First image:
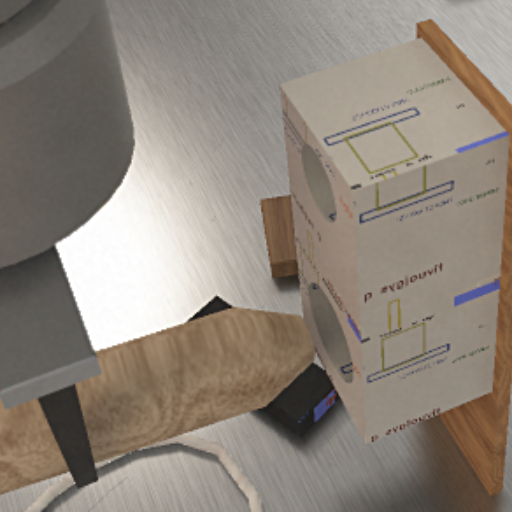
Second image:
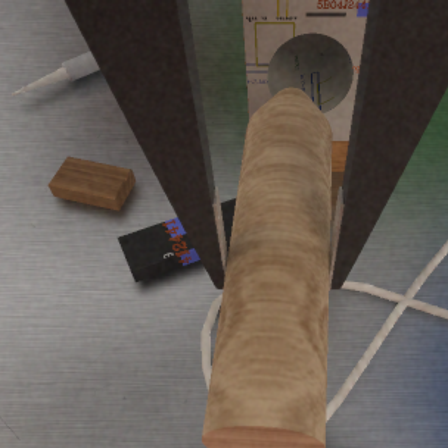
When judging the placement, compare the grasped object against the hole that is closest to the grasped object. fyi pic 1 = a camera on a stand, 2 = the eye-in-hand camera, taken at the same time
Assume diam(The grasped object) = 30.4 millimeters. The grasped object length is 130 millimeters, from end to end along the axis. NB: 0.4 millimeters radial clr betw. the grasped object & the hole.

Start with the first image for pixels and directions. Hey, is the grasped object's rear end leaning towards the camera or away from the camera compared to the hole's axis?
away
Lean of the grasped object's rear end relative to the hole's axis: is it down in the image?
no
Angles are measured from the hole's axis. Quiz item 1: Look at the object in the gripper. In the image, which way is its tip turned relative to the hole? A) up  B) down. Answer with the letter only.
B
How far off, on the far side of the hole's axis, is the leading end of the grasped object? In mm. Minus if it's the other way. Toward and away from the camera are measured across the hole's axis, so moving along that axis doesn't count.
9.6
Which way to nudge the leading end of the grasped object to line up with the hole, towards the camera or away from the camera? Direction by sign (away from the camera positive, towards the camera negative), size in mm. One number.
-9.6
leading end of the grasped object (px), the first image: [306, 337]
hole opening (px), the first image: [330, 332]
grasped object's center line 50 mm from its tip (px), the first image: [146, 389]
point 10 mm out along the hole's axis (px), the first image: [299, 344]
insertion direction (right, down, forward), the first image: [0.92, -0.30, 0.23]
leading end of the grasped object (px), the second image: [291, 105]
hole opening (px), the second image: [310, 78]
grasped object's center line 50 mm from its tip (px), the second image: [283, 205]
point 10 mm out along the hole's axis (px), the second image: [310, 95]
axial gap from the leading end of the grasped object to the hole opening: 5.2 mm
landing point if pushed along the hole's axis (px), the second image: [291, 96]
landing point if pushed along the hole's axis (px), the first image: [322, 331]
